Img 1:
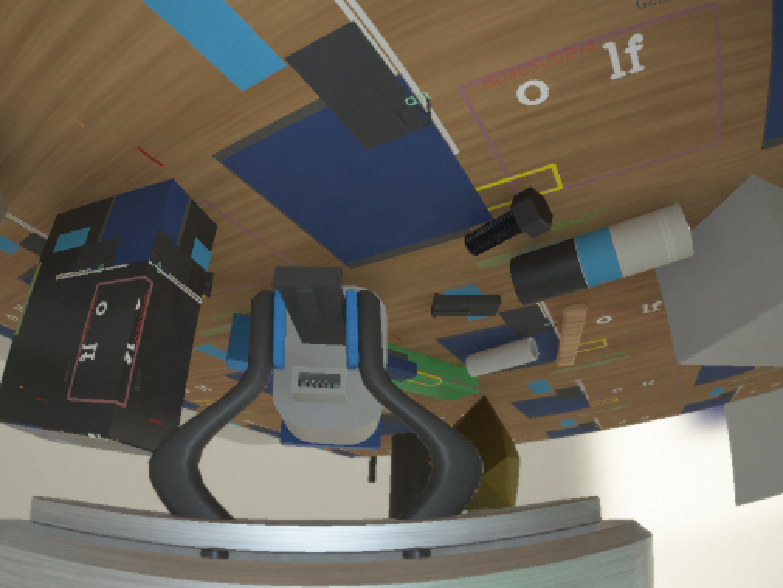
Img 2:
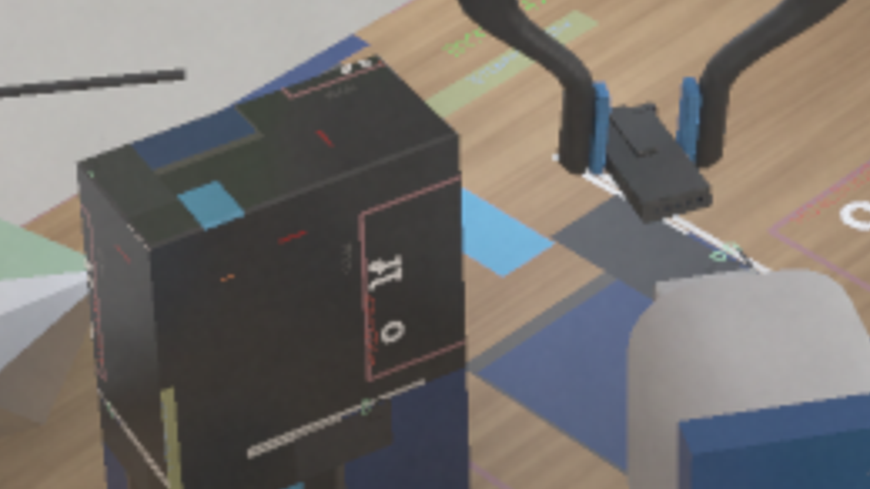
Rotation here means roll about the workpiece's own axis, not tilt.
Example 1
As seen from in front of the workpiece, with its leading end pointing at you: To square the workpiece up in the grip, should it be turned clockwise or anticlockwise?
clockwise

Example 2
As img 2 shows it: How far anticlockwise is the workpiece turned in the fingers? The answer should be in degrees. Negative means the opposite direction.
+8.0

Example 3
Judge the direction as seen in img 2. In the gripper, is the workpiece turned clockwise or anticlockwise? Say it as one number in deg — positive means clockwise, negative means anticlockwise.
-8.0
